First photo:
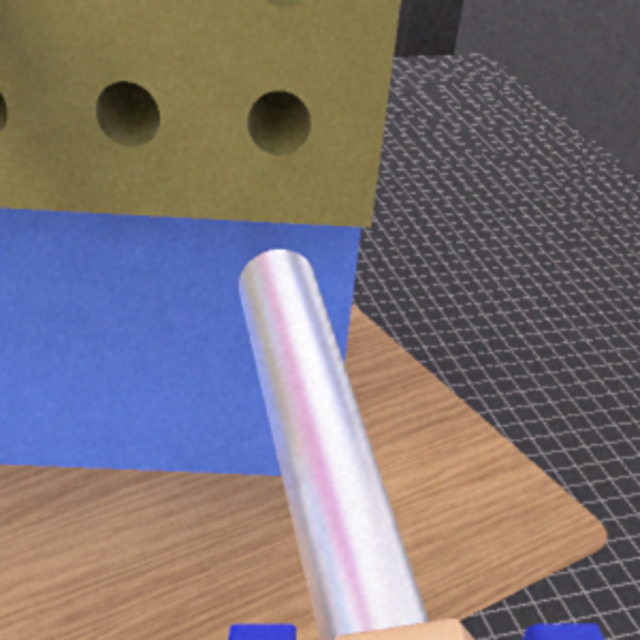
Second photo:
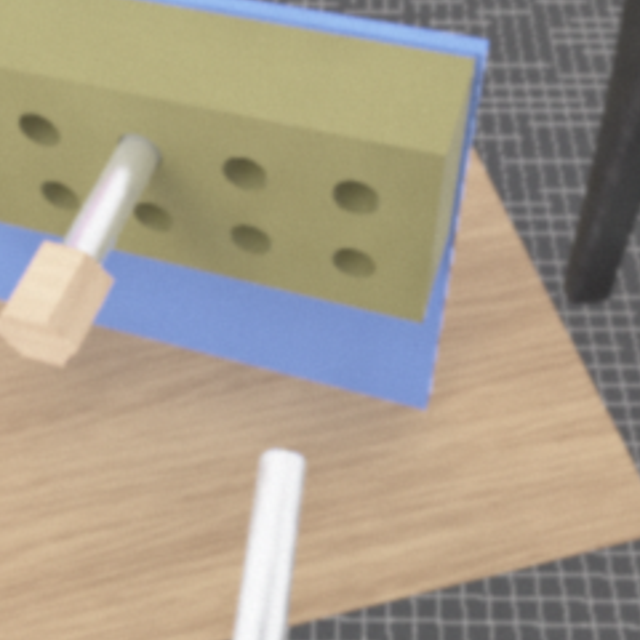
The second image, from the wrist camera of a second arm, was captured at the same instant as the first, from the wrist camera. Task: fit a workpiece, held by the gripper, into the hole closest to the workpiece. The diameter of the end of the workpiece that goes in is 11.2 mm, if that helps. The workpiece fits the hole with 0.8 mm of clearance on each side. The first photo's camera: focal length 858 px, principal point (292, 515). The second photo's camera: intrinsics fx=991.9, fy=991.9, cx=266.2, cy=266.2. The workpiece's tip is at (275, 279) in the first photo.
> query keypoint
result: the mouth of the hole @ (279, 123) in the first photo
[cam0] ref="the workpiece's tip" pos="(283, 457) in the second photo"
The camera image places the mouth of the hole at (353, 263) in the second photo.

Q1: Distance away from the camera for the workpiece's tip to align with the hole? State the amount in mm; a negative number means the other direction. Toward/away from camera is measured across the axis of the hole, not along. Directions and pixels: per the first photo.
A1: +2
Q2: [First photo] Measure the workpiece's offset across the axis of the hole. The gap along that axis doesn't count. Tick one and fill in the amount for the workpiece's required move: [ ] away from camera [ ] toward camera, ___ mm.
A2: Away from camera, 2 mm
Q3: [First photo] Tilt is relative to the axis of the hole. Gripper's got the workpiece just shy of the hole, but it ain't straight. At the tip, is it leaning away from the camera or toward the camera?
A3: Toward
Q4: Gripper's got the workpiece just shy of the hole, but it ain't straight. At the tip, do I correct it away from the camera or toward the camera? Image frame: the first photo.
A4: Away
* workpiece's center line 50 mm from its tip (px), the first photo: (350, 545)
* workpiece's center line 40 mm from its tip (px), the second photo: (260, 630)
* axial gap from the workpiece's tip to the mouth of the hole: 63 mm
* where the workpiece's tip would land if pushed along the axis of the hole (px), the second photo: (353, 257)
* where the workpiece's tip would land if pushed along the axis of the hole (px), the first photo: (279, 111)
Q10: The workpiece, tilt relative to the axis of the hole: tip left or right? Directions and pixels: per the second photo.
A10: left
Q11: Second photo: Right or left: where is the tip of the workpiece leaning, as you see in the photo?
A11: left
